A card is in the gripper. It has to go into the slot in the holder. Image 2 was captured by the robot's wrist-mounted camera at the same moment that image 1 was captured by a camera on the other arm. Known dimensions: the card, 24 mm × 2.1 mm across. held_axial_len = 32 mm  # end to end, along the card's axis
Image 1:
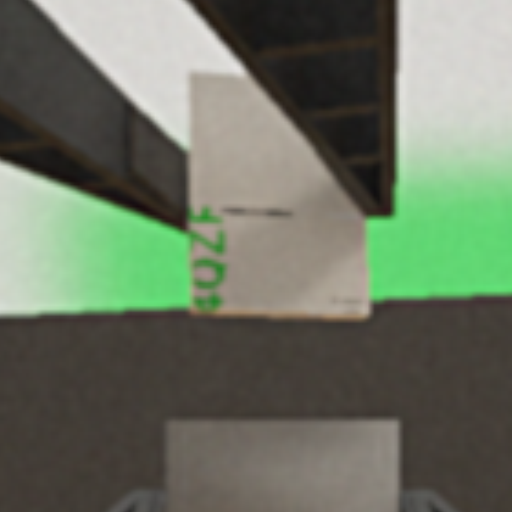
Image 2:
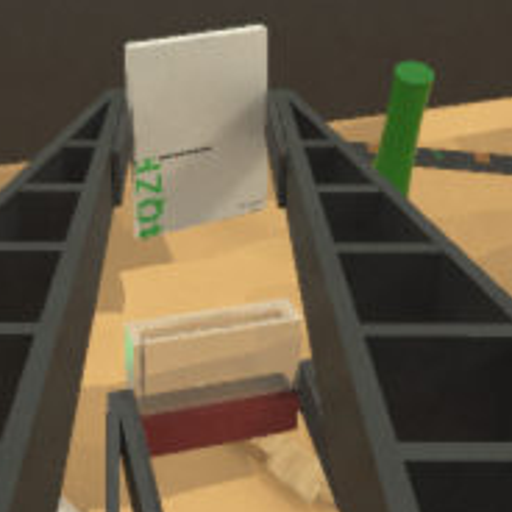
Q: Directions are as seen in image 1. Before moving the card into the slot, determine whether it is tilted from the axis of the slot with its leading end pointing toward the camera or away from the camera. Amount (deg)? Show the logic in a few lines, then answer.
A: Leading end at x=280, y=314
20 mm back along its center line: x=277, y=166
If it were straight, that would be at x=280, y=165
The difference has a component of 1.5 px away from the camera
At about 2.46 px/mm, that's 1.5 / 2.46 = 0.6 mm
Its back end leans asin(0.6 / 20) = 2° that way, so its leading end points toward the camera
Answer: 2 deg toward

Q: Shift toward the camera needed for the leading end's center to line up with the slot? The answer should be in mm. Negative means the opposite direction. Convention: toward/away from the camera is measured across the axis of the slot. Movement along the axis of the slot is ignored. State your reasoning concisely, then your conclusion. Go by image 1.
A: Image 1: leading end at x=280, y=314, slot at x=282, y=424
Image 2: leading end at x=201, y=222, slot at x=213, y=321
Let g be the gap along the axis, d the offset away from image 1's camera, and s the offset to the right in image 1
s ≈ -0.3 mm
In image 1 it looks 14.6 mm out along the axis: 0.99 g - 0.12 d = 14.6
In image 2 it looks 16.2 mm out along the axis: 0.85 g + 0.51 d + 0.16 s = 16.2
Solving: g = 15.5 mm, d = 6.1 mm
Answer: 6.1

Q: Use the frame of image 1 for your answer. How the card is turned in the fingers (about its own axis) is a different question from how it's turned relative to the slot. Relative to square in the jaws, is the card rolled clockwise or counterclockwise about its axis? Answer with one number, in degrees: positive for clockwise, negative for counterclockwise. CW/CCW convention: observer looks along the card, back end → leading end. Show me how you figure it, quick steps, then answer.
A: Across its leading end, its midline runs from x=190, y=311 to x=367, y=317
Square in the fingers, that would run from x=195, y=321 to x=368, y=306
So it's rolled about 28° counterclockwise
Answer: -28

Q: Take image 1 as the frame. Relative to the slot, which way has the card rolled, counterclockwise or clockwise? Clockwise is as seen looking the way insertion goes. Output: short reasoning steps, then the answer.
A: Across its leading end, its midline runs from x=190, y=311 to x=367, y=317
Matched to the slot, that would run from x=190, y=315 to x=370, y=312
So it's rolled about 12° counterclockwise
Answer: Counterclockwise

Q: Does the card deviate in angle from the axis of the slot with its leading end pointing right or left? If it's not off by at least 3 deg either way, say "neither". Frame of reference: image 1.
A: neither

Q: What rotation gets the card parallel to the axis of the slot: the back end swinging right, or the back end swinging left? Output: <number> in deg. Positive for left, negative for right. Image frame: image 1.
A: -1
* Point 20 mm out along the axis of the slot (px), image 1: x=282, y=268
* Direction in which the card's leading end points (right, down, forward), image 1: [0.02, 1.00, -0.05]
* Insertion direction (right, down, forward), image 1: [0.00, 1.00, -0.02]
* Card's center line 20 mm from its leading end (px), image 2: x=199, y=108
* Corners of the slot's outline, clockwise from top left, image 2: x=139, y=327, x=280, y=306, x=286, y=314, x=143, y=336
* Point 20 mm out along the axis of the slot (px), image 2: x=214, y=212
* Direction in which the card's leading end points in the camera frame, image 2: [0.02, 0.95, 0.32]
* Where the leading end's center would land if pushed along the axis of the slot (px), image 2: x=201, y=302
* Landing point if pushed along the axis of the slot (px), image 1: x=280, y=429

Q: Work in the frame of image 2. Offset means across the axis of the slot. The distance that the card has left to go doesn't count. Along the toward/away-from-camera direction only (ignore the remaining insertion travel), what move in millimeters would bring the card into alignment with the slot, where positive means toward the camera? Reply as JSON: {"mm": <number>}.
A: {"mm": 5.8}

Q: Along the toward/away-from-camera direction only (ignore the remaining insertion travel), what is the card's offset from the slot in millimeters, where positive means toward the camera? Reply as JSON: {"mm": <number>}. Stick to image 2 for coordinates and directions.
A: {"mm": -5.8}
